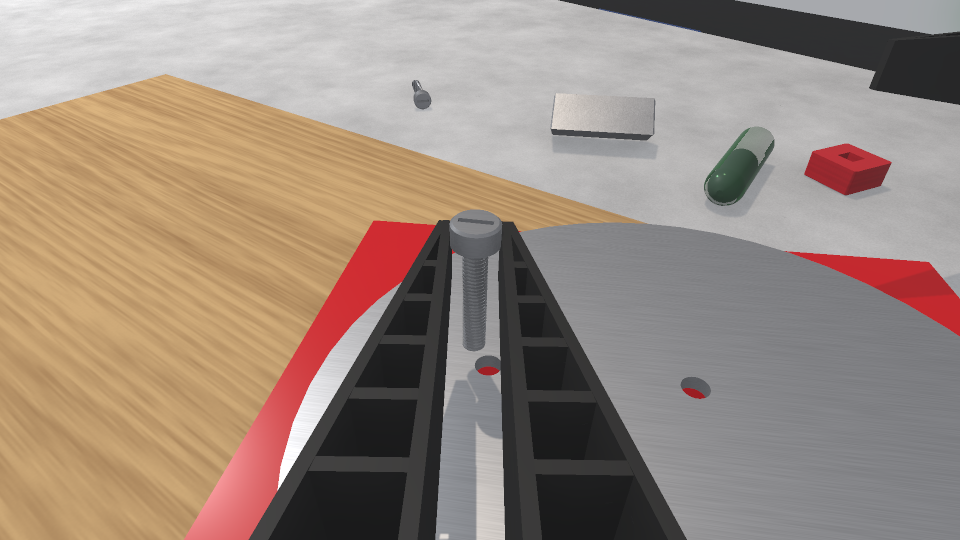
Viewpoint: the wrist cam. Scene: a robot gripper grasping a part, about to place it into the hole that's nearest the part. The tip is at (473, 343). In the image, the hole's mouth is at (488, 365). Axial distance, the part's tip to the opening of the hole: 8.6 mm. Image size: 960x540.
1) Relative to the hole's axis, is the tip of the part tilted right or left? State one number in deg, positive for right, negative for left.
-2
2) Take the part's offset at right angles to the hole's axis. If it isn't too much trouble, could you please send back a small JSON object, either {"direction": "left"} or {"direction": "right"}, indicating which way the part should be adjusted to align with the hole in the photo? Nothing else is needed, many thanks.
{"direction": "right"}
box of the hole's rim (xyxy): [474, 355, 502, 375]
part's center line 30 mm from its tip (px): (475, 246)
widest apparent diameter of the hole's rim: 27 px
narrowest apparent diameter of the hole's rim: 20 px
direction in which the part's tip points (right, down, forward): [-0.02, 0.80, 0.59]
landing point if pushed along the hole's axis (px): (474, 367)
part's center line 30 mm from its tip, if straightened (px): (471, 246)
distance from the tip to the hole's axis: 4 mm
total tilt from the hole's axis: 2°
